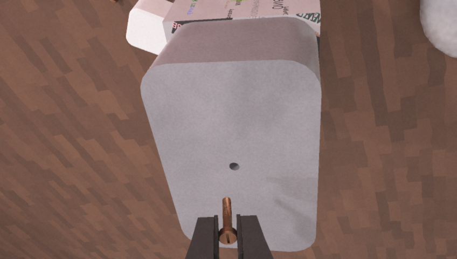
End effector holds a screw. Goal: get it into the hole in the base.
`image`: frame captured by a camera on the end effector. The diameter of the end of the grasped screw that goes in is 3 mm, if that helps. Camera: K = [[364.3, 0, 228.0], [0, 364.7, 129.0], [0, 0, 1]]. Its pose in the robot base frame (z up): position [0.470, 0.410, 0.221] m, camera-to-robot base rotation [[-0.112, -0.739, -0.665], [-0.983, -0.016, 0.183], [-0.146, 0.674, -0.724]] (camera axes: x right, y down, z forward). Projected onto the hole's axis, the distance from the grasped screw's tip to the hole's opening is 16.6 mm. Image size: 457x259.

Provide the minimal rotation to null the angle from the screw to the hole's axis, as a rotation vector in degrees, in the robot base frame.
[-11, -7, 1]
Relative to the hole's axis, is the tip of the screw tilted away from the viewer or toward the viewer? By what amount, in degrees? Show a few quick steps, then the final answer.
Tip at (226, 200)
10 mm back along its center line: (227, 221)
If it were straight, that would be at (221, 224)
The difference has a component of 3.1 px toward the viewer
At about 1.99 px/mm, that's 3.1 / 1.99 = 1.6 mm
Its tail end leans asin(1.6 / 10) = 9° that way, so its tip points away from the viewer
Answer: 9° away
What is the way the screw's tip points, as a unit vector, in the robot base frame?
[-0.20, 0.19, -0.96]
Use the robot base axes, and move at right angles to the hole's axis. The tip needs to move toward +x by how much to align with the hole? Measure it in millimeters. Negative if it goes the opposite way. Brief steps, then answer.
Move to the right ≈ 0.2 mm, along [-0.24, -0.97, 0.02]
Move away from the viewer ≈ 0.0 mm, along [-0.97, 0.24, 0.09]
x: 0.2 × -0.24 + 0.0 × -0.97 = 0.0 mm
Answer: 0.0
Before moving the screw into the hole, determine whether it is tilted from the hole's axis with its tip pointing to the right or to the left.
Left
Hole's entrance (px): (234, 166)
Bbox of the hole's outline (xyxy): [229, 162, 239, 170]
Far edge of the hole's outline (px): (233, 170)
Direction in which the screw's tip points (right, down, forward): [-0.03, -0.50, 0.87]
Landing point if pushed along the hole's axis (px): (233, 166)
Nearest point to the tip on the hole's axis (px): (227, 200)
